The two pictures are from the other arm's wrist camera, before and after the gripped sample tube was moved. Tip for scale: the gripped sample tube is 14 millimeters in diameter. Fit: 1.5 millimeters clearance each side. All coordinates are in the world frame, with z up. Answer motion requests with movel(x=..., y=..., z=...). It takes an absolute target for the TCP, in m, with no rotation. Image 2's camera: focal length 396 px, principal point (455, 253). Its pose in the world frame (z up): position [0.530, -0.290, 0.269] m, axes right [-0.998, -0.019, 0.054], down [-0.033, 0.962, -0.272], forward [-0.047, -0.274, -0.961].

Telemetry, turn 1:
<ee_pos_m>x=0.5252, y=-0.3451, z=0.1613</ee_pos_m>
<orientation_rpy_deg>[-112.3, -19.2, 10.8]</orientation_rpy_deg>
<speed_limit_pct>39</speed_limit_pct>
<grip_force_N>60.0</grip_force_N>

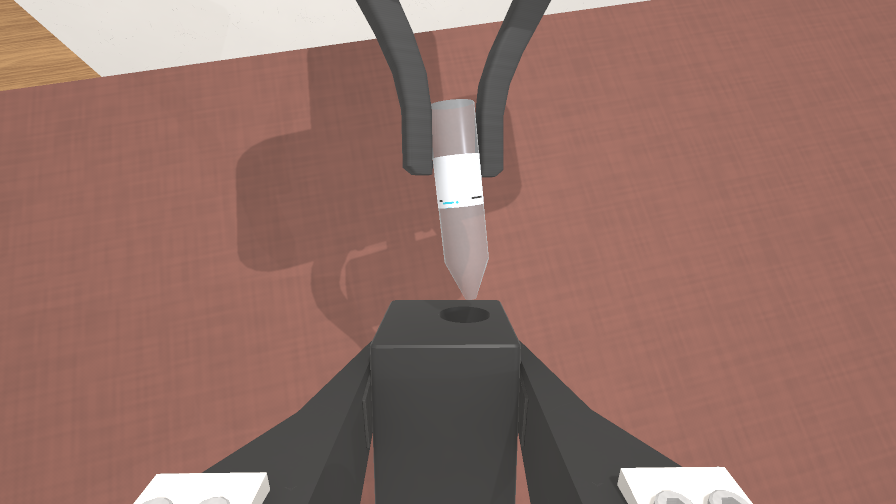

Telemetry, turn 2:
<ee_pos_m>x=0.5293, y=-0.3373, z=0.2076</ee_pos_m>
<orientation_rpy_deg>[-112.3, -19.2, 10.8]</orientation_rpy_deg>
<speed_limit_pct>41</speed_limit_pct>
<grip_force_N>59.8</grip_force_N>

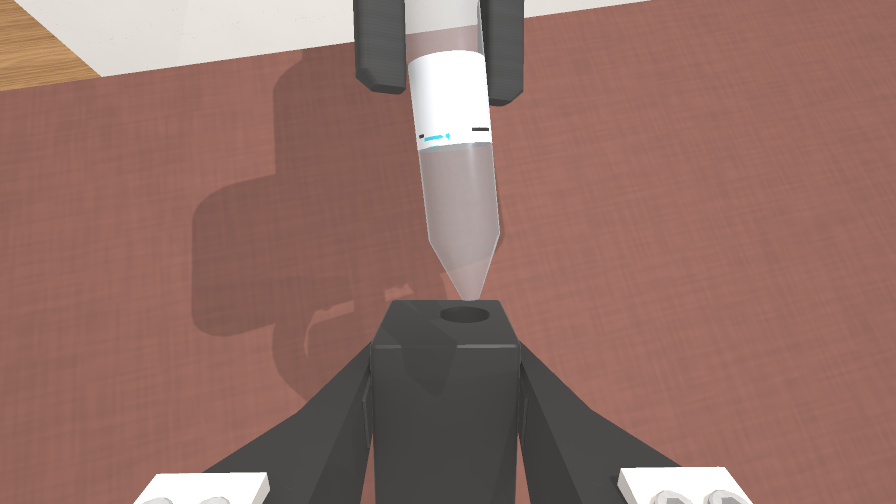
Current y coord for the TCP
-0.3373
